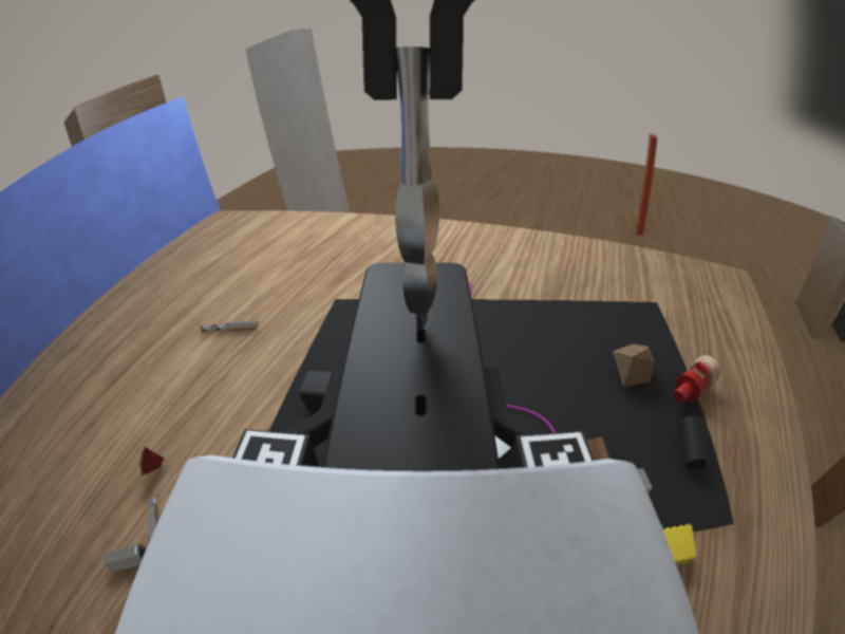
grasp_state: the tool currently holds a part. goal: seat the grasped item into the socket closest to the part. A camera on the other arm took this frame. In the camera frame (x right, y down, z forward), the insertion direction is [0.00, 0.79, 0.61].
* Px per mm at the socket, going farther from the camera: 2.3
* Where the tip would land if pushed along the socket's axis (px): (422, 330)
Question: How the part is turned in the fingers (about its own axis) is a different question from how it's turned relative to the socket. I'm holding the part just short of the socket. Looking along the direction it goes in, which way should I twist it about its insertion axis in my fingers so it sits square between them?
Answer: Counterclockwise
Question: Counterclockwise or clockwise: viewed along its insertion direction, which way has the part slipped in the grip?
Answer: It has slipped clockwise in the grip.
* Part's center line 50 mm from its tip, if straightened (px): (421, 139)
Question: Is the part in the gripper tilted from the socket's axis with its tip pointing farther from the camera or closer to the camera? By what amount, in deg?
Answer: 0°
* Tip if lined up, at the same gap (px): (421, 329)
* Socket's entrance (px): (421, 335)
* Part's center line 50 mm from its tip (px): (415, 139)
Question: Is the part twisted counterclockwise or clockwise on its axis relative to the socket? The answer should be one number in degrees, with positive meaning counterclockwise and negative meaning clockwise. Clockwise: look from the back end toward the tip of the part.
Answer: -19
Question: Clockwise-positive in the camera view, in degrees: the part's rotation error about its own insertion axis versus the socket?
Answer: 19°
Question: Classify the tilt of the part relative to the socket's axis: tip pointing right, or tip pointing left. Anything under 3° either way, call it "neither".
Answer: neither
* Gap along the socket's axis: 2.1 mm
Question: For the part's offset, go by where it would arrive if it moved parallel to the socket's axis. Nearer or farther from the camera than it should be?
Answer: farther
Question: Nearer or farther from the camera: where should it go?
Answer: nearer
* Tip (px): (422, 324)
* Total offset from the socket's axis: 2.3 mm
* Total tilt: 1°
